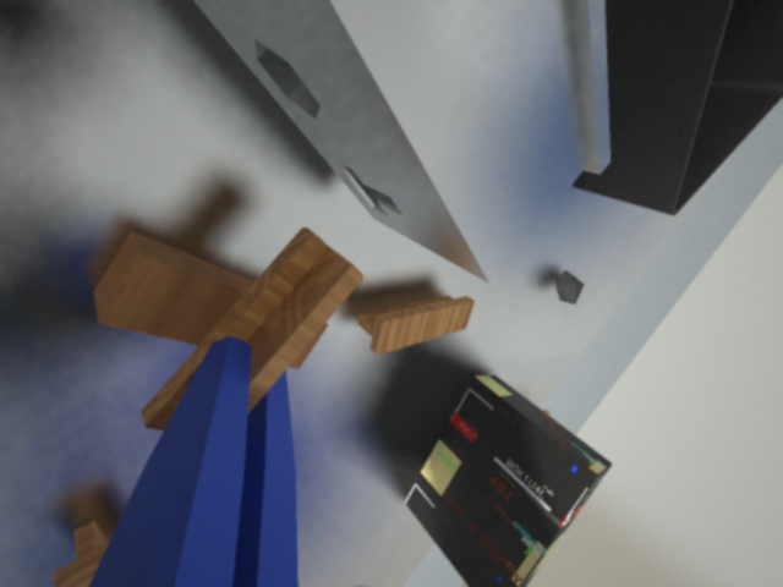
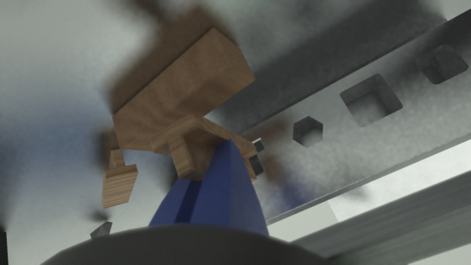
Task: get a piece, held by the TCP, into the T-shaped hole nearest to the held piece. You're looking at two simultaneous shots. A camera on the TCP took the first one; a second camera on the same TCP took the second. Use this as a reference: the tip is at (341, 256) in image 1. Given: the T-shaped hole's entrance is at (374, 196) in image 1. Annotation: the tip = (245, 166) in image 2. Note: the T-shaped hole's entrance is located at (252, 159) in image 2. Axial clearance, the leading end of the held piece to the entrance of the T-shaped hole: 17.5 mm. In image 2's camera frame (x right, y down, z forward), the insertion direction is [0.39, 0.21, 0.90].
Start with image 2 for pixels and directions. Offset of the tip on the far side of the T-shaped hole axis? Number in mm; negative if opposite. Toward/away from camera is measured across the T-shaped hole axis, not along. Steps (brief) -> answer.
Image 2: tip at (245, 166), T-shaped hole at (252, 159)
Image 1: tip at (341, 256), T-shaped hole at (374, 196)
Let g be the gap along the axis, d the offset away from image 2's camera, and s the offset downward in image 2
s ≈ 4.1 mm
In image 2 it looks 2.1 mm out along the axis: 0.33 g + 0.94 d - 0.04 s = 2.1
In image 1 it looks 16.0 mm out along the axis: 0.97 g + 0.23 d - 0.04 s = 16.0
Solving: g = 17.6 mm, d = -3.8 mm
=> -3.8
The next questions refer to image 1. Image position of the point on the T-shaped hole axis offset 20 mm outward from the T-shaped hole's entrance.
(323, 255)
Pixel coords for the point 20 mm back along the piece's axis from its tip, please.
(286, 320)
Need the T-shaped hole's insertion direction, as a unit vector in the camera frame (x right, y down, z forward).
[0.64, -0.76, 0.07]
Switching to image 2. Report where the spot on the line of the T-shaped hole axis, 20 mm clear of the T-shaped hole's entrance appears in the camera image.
(239, 155)
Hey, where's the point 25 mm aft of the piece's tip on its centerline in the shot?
(224, 160)
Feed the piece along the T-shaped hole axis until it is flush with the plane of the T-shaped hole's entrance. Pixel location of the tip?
(257, 169)
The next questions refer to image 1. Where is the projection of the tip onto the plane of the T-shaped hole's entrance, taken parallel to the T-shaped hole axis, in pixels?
(387, 202)
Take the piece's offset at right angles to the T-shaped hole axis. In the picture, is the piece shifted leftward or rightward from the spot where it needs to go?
It's shifted rightward.
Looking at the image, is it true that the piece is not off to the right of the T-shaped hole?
No
